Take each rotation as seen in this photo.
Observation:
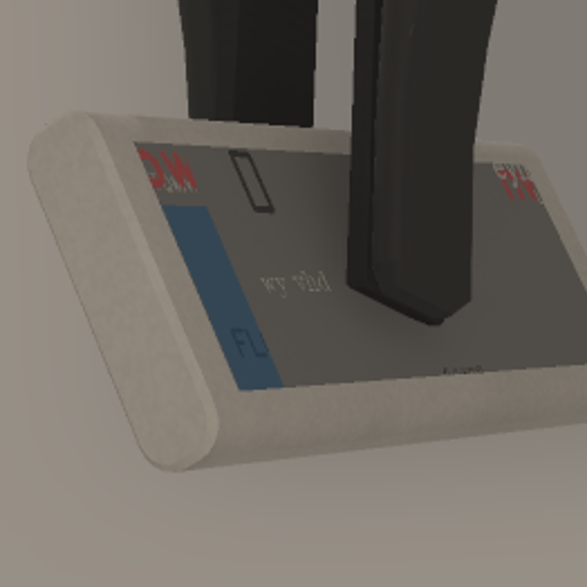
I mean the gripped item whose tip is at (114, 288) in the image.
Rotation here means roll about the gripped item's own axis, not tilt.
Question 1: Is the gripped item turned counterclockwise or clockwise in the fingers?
Counterclockwise
